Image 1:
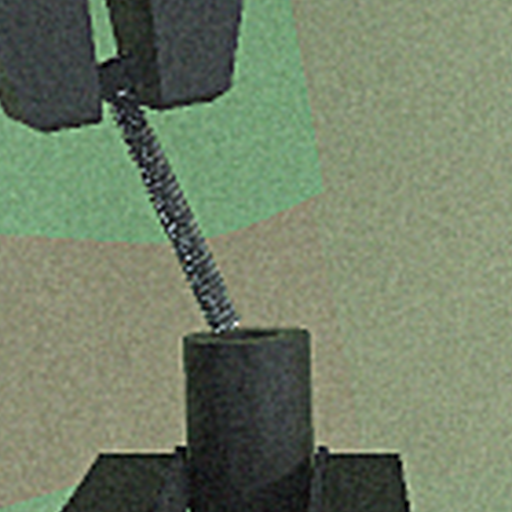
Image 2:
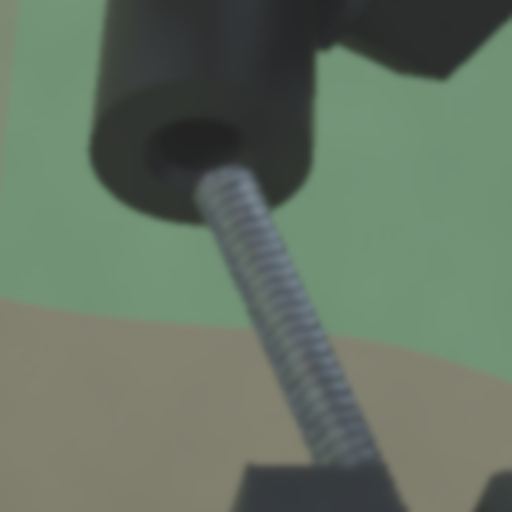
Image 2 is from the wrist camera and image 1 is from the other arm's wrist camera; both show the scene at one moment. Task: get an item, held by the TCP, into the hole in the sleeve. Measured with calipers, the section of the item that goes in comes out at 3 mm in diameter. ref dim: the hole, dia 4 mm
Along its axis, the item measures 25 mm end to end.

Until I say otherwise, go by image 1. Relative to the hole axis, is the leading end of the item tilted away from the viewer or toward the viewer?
away

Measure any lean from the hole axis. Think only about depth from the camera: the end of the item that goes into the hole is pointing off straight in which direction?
Away from the camera

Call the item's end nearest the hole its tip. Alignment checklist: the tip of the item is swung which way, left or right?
right

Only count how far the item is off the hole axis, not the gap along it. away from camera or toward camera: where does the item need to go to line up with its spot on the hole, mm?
toward camera, 0.7 mm

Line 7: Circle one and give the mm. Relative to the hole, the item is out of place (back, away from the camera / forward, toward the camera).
Back, away from the camera, 0.7 mm

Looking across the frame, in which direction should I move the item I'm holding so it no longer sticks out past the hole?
To the right.

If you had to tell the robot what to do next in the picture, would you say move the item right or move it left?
I'd say move it right.
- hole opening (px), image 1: (246, 334)
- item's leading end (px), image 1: (226, 327)
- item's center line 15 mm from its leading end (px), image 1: (153, 167)
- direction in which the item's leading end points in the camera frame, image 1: [0.38, 0.91, 0.18]
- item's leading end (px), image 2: (223, 185)
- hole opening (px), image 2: (199, 155)
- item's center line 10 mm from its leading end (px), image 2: (298, 349)
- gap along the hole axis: 0.06 cm
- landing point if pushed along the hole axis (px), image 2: (223, 175)
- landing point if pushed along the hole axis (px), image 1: (226, 334)

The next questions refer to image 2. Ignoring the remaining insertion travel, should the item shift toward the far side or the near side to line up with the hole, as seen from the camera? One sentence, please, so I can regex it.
It should shift toward the near side.
